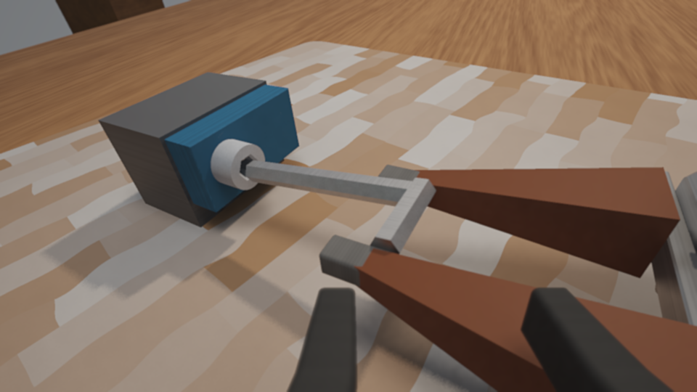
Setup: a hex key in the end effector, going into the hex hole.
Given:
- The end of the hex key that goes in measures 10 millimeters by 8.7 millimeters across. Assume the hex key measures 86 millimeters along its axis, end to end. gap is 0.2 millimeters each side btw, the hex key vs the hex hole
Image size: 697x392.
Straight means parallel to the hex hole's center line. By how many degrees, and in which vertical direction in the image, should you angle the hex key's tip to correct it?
6° up
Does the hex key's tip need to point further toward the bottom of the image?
No
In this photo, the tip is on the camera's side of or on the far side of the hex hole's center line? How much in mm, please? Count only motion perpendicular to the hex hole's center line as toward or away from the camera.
camera's side, 0.8 mm
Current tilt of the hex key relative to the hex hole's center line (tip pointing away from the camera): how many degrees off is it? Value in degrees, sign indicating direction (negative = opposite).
4
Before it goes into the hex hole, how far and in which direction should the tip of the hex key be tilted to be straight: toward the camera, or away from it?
4° toward the camera
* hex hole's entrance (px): (248, 167)
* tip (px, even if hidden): (252, 170)
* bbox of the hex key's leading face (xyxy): [245, 162, 258, 179]
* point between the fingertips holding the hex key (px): (358, 211)
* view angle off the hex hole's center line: 47°
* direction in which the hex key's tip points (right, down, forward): [-0.86, -0.15, 0.49]
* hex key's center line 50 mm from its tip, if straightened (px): (343, 198)
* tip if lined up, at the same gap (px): (253, 168)
